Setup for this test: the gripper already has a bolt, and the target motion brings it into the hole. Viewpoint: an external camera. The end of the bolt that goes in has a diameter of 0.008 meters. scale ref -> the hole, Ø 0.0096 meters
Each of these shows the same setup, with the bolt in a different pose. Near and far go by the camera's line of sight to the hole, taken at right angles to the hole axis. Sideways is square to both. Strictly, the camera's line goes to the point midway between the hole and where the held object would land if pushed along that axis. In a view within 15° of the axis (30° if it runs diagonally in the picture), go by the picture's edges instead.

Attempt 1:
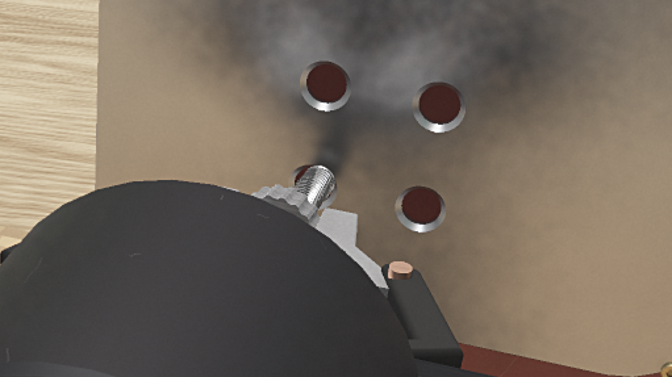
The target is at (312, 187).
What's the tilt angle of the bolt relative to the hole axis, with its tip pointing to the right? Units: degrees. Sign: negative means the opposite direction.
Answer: 6
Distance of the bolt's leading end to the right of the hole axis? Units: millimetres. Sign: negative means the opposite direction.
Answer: 1

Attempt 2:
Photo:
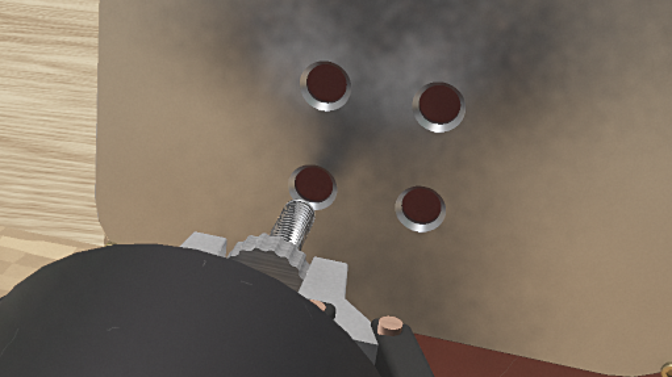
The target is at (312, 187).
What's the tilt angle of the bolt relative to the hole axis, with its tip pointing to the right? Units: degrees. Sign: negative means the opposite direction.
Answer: 0

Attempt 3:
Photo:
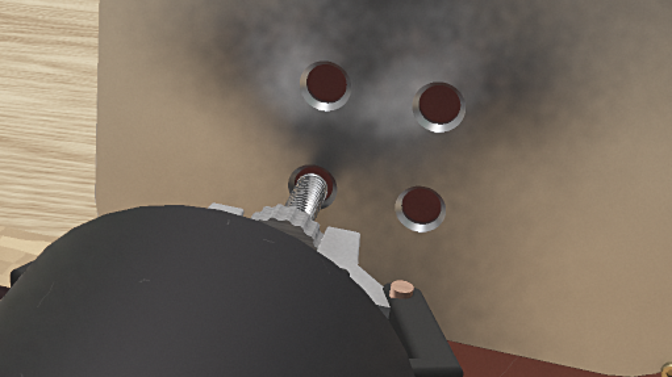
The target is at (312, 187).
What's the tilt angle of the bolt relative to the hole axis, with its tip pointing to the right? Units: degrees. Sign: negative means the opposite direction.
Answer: 0
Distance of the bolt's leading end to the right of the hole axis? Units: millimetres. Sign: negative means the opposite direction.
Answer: 0

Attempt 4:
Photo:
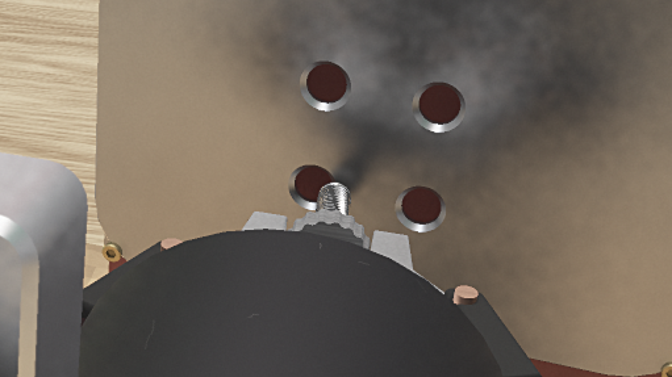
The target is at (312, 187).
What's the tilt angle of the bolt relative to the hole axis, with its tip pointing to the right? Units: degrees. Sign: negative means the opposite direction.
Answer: -6
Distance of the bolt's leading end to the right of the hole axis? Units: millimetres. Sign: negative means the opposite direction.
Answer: 6

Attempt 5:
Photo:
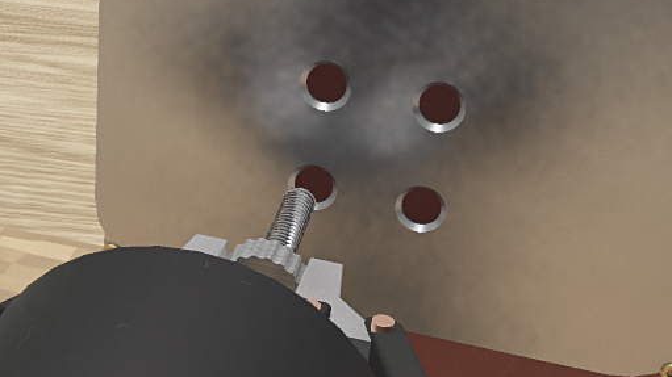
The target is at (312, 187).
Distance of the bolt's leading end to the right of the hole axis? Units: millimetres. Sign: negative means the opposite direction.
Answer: -1

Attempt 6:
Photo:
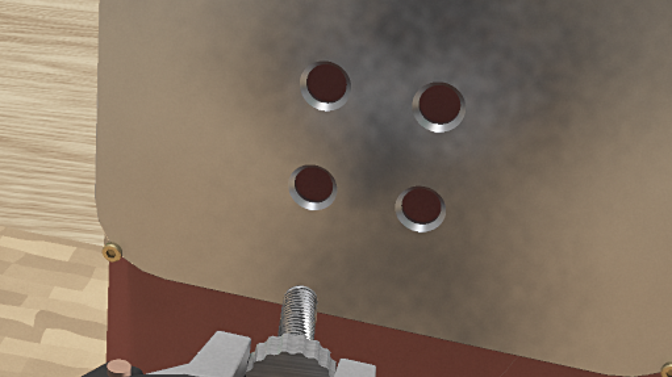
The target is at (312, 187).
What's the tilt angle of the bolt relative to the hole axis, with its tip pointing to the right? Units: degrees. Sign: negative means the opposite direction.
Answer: -9
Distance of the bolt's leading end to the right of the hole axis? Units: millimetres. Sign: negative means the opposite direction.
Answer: 9

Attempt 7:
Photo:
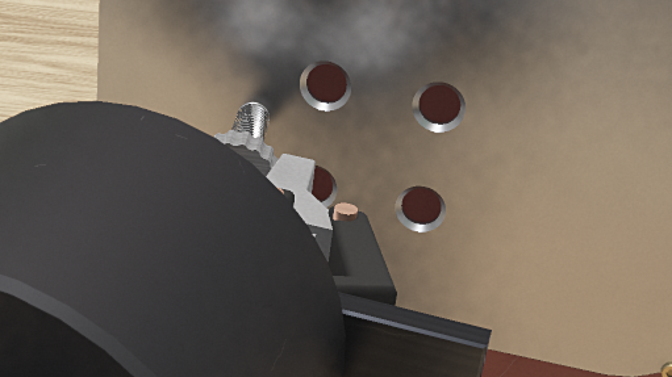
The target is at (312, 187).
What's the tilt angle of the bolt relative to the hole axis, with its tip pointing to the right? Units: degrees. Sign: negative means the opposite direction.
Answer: -7
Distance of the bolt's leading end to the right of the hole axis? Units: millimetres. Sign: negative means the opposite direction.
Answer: -21

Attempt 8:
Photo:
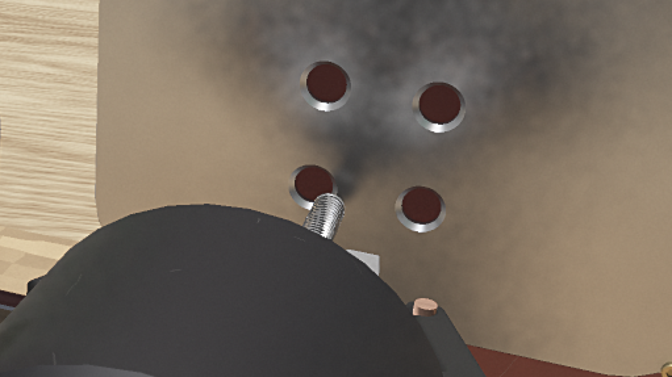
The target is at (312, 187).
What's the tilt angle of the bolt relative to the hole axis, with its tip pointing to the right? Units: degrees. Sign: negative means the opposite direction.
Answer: 0
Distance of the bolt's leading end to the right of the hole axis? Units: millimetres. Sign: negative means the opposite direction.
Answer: 6
